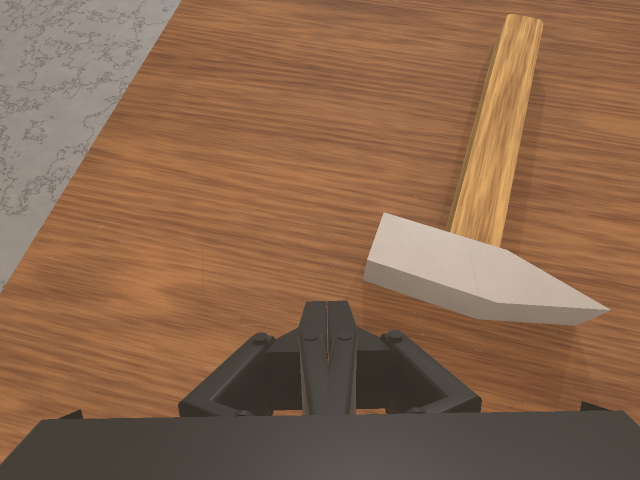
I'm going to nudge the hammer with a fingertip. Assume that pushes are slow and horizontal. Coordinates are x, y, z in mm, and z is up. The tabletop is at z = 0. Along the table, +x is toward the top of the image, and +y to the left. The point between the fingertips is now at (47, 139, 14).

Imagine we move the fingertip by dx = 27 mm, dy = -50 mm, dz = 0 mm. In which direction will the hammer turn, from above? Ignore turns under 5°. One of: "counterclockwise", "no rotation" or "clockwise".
clockwise

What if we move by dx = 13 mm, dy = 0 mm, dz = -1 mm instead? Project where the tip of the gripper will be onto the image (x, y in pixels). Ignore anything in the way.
(327, 294)

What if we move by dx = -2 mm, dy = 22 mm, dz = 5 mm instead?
(267, 326)
